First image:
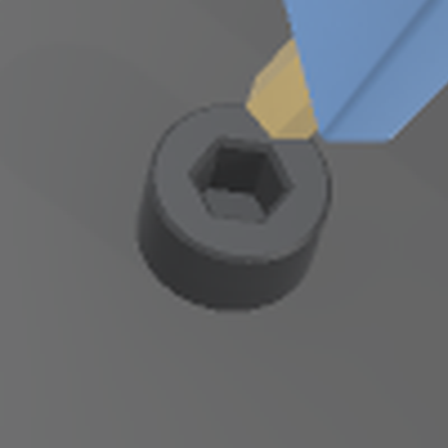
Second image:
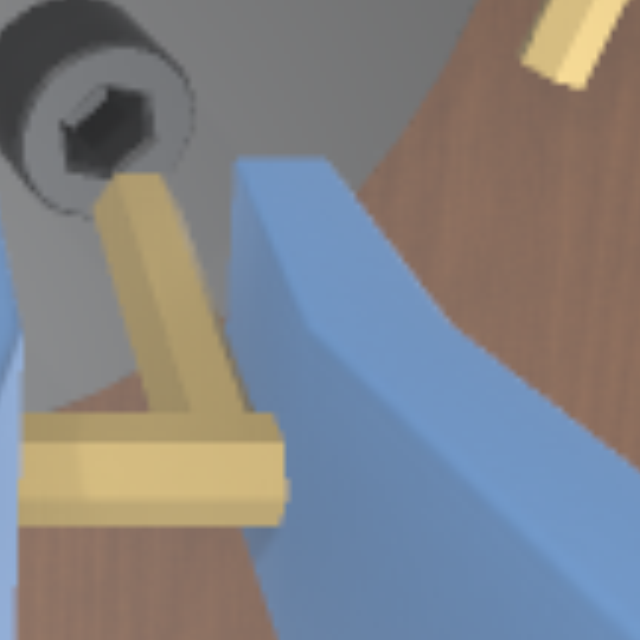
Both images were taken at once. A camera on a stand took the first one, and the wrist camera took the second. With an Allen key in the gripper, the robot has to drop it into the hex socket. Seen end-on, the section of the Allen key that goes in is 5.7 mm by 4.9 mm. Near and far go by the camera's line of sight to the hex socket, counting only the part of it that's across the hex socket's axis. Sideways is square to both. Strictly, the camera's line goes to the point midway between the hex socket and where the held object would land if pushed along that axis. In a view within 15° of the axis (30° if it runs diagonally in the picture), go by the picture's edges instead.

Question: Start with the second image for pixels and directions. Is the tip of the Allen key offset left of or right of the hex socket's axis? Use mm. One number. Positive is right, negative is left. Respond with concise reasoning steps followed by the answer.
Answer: Tip at [135, 206], hex socket at [108, 132]
Gap along the axis ≈ 8.3 mm
Pushed straight in, it lands at [83, 146]
Its miss has a component of 28.0 px left
Scale that way ≈ 14.88 px/mm
Offset = 28.0 / 14.88 = 1.9 mm
Final answer: -1.9

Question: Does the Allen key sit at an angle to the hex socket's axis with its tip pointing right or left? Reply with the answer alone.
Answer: right

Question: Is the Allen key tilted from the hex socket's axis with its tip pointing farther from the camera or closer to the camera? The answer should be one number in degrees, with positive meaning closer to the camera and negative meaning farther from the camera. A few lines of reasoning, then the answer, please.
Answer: Tip at [135, 206]
30 mm back along its center line: [216, 454]
If it were straight, that would be at [373, 481]
The difference has a component of 105.2 px closer to the camera
At about 14.18 px/mm, that's 105.2 / 14.18 = 7.4 mm
Its back end leans asin(7.4 / 30) = 14° that way, so its tip points farther from the camera
Final answer: -14

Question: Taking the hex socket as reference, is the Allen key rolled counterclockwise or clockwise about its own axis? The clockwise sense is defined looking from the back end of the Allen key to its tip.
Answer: counterclockwise
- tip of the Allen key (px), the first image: [279, 109]
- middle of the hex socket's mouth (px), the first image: [241, 180]
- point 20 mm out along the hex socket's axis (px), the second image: [246, 285]
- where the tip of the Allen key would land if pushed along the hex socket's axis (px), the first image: [262, 167]

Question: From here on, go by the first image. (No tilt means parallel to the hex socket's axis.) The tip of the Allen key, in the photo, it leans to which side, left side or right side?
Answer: left

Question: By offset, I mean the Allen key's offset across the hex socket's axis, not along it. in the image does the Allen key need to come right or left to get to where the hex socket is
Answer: left

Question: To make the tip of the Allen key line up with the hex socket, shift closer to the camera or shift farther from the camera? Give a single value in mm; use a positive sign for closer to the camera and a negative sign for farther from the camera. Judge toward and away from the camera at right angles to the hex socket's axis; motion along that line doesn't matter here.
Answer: 1.5

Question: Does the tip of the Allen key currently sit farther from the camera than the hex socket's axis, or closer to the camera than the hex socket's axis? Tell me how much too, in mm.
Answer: farther, 1.5 mm
